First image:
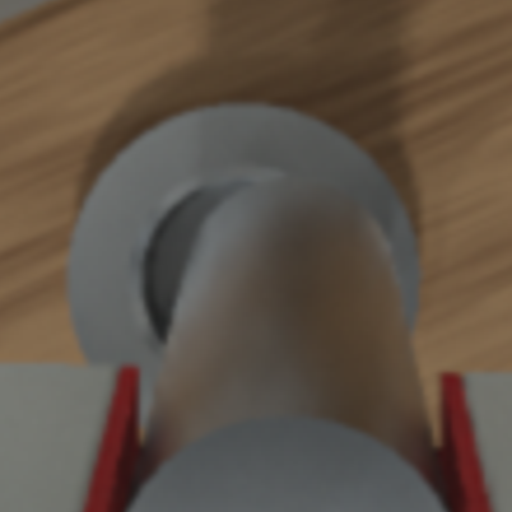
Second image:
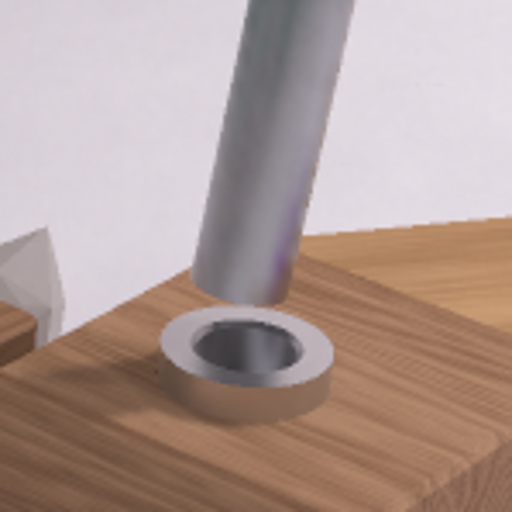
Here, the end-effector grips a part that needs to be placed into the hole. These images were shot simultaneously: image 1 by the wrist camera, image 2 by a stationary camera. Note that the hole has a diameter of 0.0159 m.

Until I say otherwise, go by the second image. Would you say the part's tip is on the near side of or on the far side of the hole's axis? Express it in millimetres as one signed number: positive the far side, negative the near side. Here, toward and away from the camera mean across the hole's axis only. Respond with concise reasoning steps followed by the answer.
Leading end at [239, 285], hole at [247, 345]
Gap along the axis ≈ 8.7 mm
Pushed straight in, it lands at [234, 335]
Its miss has a component of 8.7 px to the far side
Scale that way ≈ 2.95 px/mm
Offset = 8.7 / 2.95 = 2.9 mm
Answer: 2.9
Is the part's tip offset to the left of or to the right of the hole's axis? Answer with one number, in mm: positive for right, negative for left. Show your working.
Leading end at [239, 285], hole at [247, 345]
Gap along the axis ≈ 8.7 mm
Pushed straight in, it lands at [234, 335]
Its miss has a component of 13.6 px left
Scale that way ≈ 6.43 px/mm
Offset = 13.6 / 6.43 = 2.1 mm
Answer: -2.1
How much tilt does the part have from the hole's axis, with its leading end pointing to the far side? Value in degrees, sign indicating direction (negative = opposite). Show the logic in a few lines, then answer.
Leading end at [239, 285]
30 mm back along its center line: [280, 100]
If it were straight, that would be at [257, 102]
The difference has a component of 5.6 px to the far side
At about 2.61 px/mm, that's 5.6 / 2.61 = 2.1 mm
Its tail end leans asin(2.1 / 30) = 4° that way, so its leading end points to the near side
Answer: -4
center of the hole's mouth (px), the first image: [243, 280]
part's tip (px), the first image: [290, 281]
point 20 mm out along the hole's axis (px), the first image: [238, 286]
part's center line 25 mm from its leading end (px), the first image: [289, 340]
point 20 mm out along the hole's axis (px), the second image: [259, 227]
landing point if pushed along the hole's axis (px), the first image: [290, 278]
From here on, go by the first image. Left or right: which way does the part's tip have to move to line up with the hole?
left
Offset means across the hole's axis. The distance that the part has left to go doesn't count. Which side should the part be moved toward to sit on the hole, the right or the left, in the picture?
left
